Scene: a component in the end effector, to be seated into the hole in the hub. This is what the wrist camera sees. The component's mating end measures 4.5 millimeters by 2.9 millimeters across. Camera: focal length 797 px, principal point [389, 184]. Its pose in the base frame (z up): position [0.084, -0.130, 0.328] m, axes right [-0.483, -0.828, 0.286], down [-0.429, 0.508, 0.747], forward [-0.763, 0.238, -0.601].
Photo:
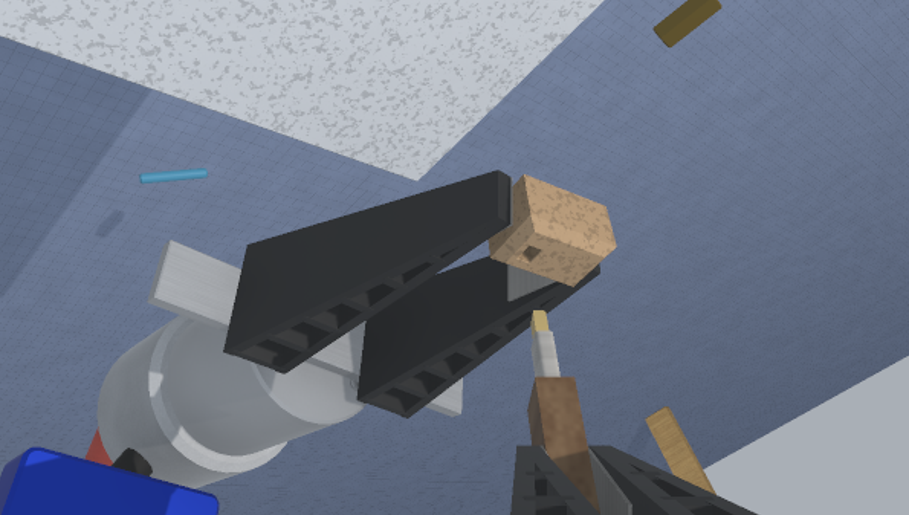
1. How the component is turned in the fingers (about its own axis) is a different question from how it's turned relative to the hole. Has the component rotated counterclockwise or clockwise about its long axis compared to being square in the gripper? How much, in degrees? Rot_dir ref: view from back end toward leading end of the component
Hard to tell from this view: somewhere between 10 degrees clockwise and 19 degrees counterclockwise. A closer look or another angle would help.
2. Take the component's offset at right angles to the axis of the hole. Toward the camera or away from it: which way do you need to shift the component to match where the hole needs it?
Toward
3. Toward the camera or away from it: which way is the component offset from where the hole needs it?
Away
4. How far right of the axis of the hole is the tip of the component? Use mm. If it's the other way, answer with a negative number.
-0.4
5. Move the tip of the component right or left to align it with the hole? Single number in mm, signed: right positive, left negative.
0.4
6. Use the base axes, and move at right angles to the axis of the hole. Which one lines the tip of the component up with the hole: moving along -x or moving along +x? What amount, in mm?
1.6 mm +x
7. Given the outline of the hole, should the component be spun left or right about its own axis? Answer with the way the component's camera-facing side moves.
Right
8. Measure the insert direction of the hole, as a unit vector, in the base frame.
[-0.24, -0.19, -0.95]
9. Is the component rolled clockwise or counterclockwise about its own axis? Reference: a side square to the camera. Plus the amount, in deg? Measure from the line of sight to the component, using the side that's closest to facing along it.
Unclear from this view: probably between 23 degrees clockwise and 7 degrees counterclockwise. A closer look or another angle would help.
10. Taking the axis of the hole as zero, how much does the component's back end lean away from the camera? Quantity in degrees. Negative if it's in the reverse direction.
0
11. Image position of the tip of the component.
[537, 315]
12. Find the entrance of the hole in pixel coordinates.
[529, 254]
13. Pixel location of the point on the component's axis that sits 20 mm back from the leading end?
[550, 394]
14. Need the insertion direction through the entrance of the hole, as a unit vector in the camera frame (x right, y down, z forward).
[0.00, -0.70, 0.71]
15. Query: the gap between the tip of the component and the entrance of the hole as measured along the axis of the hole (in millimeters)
16.3
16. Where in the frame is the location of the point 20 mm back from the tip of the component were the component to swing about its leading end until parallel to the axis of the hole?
[550, 394]
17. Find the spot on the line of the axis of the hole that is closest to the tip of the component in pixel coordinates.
[538, 310]
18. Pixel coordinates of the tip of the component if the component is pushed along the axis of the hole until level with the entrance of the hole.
[528, 259]
